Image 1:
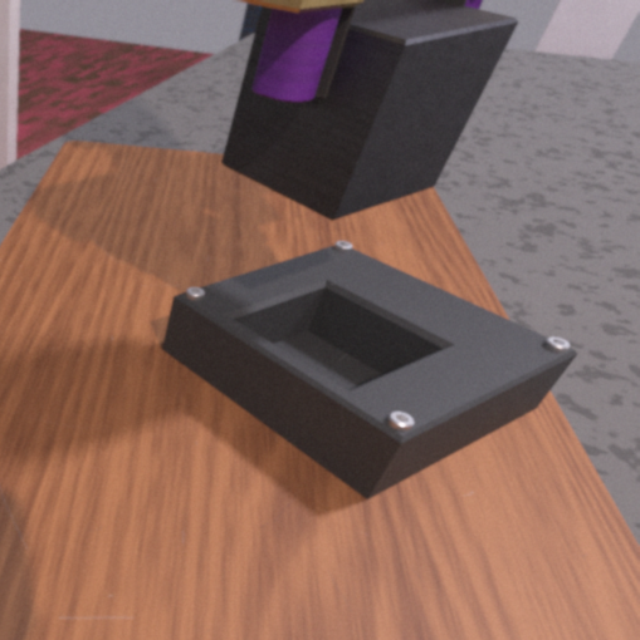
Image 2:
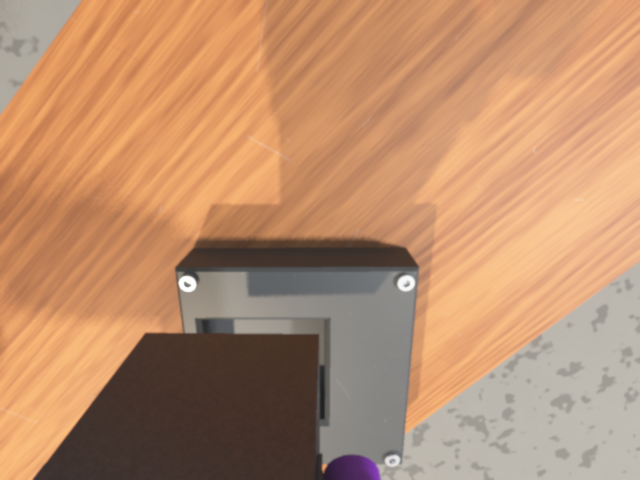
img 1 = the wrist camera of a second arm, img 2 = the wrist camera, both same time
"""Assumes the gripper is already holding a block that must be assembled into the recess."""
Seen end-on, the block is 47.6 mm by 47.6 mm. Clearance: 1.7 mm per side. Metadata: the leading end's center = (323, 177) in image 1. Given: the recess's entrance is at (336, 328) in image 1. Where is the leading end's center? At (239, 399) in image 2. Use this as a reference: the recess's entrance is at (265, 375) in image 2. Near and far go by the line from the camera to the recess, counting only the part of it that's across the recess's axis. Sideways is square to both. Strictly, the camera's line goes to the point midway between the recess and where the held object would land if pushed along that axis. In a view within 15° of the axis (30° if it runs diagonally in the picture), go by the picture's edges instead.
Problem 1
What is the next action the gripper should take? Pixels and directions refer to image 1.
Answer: Swing the block's back end 3 degrees to the far side, pivoting on its leading end. Move the block 22 mm right and 12 mm to the near side. Then slide it straight in.
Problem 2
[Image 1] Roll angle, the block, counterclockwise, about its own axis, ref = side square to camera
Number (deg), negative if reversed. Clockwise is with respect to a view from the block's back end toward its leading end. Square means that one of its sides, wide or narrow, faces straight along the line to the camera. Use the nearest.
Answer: -33
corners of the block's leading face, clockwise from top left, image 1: (224, 165), (317, 141), (429, 188), (332, 220)
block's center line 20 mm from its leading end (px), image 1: (349, 110)
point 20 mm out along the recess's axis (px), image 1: (359, 276)
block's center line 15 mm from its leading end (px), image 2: (227, 441)
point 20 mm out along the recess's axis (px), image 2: (259, 408)
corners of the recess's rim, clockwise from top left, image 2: (200, 322), (325, 321), (325, 423), (211, 423)
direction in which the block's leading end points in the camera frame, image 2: [0.03, -0.37, 0.93]
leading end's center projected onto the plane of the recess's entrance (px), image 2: (260, 323)
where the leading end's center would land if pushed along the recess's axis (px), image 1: (281, 299)
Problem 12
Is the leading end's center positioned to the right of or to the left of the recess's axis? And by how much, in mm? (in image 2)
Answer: 7 mm left
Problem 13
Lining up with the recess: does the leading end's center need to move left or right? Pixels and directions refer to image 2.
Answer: right
